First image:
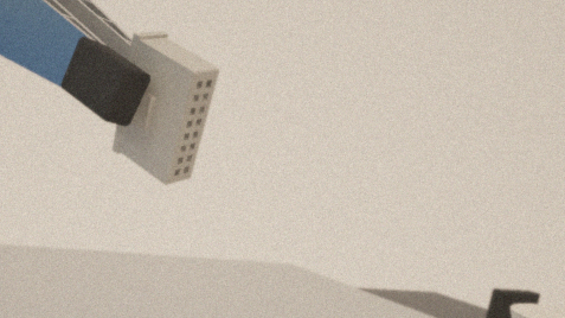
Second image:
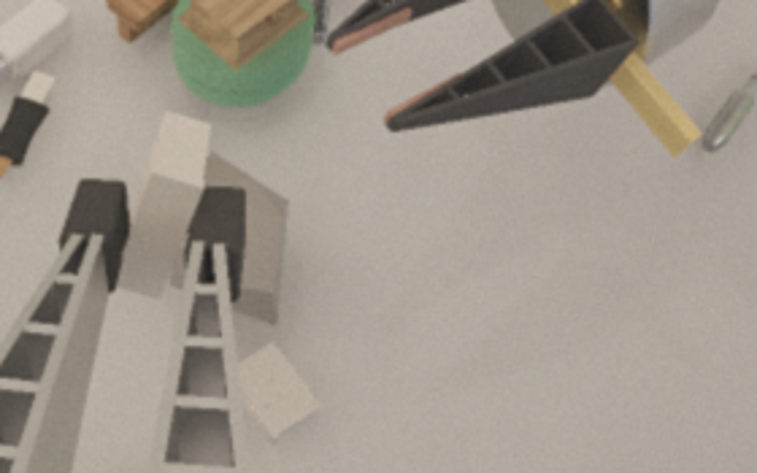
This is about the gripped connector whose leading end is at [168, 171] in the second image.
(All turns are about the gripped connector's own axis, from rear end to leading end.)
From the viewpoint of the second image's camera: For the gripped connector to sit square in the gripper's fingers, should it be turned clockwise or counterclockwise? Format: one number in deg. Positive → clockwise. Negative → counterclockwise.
-18

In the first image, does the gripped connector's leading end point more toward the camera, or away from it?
toward

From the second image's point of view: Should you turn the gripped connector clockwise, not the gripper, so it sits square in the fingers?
no

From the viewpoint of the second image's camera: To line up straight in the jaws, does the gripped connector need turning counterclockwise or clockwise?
counterclockwise
